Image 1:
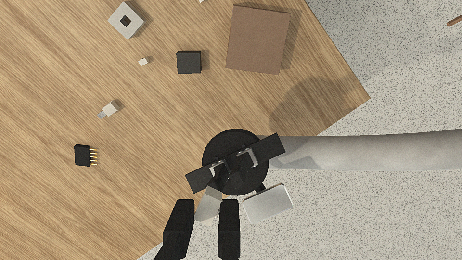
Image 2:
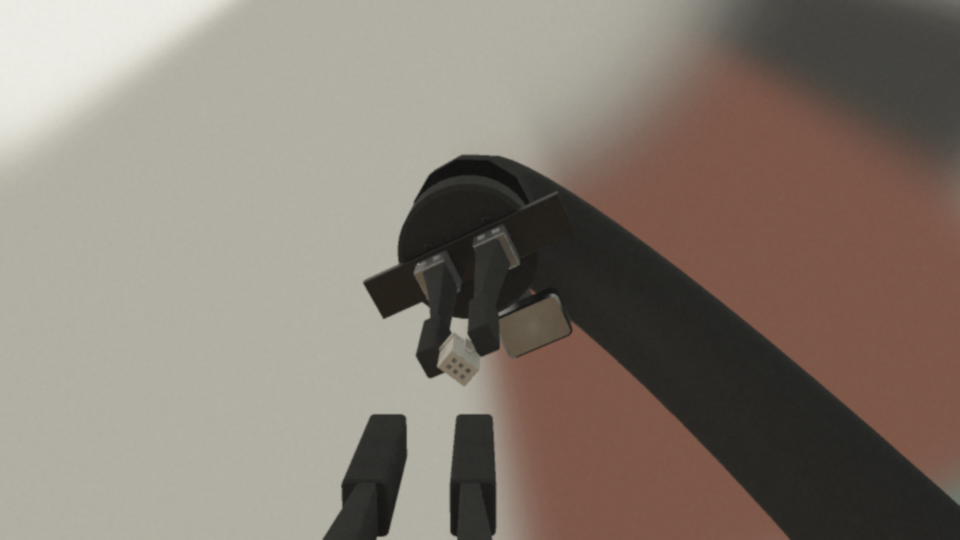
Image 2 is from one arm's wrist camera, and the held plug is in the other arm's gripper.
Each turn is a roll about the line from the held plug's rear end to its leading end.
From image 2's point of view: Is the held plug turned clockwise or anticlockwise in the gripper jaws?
anticlockwise
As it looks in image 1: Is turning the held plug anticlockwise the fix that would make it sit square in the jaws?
yes
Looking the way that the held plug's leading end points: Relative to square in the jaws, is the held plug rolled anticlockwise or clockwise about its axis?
clockwise
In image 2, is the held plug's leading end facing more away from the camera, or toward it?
toward
